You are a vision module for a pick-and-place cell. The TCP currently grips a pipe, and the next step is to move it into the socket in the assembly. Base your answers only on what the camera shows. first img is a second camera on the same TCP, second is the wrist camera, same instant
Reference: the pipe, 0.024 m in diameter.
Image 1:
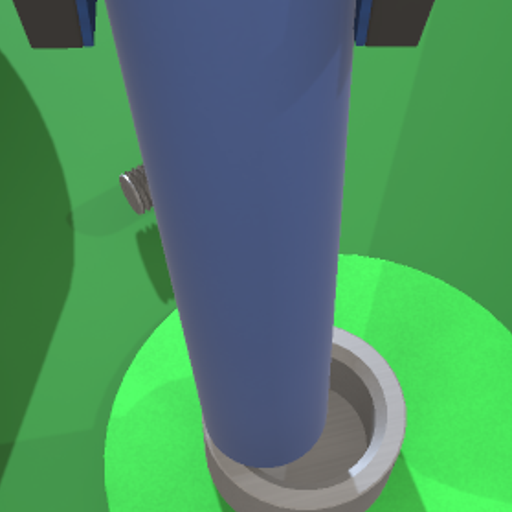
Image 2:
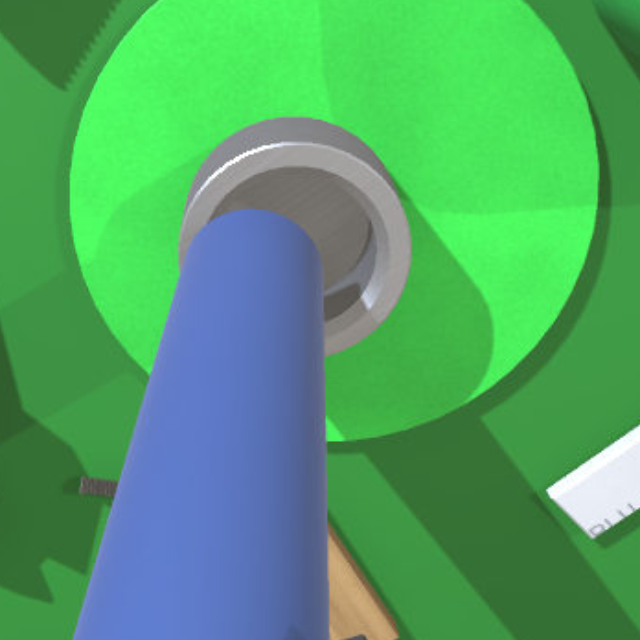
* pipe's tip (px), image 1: (265,410)
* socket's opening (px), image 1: (304,411)
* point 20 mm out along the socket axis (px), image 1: (311,364)
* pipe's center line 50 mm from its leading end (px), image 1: (253,267)
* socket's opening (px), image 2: (295,259)
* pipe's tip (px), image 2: (253,275)
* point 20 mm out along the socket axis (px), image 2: (299,308)
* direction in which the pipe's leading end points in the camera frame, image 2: [0.03, -0.52, 0.85]
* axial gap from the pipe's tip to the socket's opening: 0.8 mm
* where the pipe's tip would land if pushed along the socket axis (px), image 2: (253,273)
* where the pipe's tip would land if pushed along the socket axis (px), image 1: (265,411)
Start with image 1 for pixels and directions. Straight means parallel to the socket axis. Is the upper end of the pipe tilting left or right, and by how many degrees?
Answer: Left, 3 degrees
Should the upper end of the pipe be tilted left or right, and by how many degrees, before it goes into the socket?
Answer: Right, 3 degrees
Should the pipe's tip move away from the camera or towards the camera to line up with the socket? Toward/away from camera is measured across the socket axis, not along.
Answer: away
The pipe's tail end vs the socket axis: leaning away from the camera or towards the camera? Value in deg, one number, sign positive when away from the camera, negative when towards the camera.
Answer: -1
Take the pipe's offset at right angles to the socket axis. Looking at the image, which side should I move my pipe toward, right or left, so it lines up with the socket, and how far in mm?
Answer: Right, 7.6 mm
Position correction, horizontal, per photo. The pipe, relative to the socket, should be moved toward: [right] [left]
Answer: Right
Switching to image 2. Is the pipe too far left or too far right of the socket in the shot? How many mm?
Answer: Left, 7.3 mm
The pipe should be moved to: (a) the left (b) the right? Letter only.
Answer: b
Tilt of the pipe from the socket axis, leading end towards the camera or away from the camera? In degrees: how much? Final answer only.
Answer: towards, 1°
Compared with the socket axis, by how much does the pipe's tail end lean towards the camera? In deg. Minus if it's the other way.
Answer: -1
